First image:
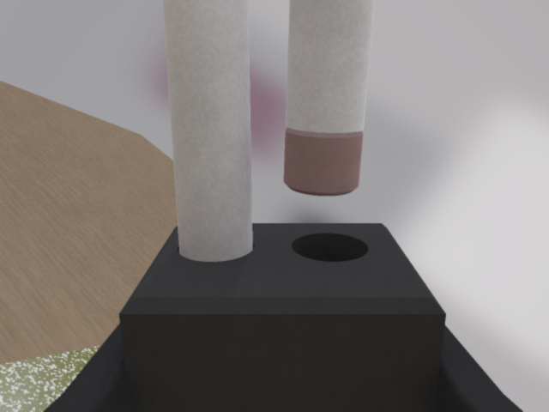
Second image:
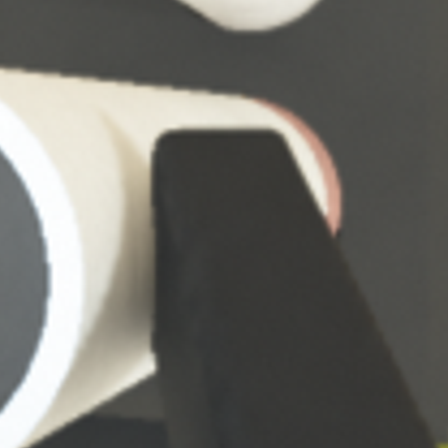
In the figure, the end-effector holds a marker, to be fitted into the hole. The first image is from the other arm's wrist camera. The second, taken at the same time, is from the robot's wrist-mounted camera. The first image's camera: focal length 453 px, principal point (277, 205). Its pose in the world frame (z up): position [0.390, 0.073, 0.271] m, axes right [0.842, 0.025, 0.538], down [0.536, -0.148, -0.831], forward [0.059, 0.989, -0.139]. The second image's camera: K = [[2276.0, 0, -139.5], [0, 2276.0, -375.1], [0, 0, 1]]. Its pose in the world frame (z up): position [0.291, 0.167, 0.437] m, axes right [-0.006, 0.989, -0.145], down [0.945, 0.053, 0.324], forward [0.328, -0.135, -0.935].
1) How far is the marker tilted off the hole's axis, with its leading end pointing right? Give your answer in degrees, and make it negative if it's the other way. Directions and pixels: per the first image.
-2

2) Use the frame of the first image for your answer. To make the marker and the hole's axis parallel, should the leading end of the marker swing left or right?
Right

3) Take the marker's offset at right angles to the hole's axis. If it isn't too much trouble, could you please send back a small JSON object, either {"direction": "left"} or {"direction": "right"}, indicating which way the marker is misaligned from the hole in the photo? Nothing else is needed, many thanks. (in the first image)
{"direction": "left"}

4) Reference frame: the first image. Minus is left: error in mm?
-2.5 mm

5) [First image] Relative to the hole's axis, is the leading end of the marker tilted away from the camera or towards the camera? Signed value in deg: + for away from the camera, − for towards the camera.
+1

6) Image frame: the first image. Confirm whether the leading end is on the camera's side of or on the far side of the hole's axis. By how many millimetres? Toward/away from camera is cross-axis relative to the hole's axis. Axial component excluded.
Far side, 1.1 mm

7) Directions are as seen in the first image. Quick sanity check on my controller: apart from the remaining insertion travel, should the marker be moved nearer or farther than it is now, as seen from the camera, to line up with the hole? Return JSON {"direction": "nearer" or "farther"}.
{"direction": "nearer"}
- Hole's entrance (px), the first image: (329, 246)
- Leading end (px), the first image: (320, 186)
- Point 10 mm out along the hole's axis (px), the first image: (331, 205)
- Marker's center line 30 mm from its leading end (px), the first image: (329, 46)
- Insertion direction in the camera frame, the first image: [0.00, 0.96, 0.29]
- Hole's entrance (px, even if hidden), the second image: (240, 224)
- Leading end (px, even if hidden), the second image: (241, 198)
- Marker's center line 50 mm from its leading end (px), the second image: (142, 218)
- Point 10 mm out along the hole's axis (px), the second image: (229, 225)
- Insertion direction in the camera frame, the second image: [0.26, 0.24, 0.94]
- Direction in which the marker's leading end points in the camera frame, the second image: [0.29, 0.21, 0.94]
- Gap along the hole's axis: 14.0 mm
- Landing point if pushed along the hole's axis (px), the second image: (256, 198)
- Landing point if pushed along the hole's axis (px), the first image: (318, 244)
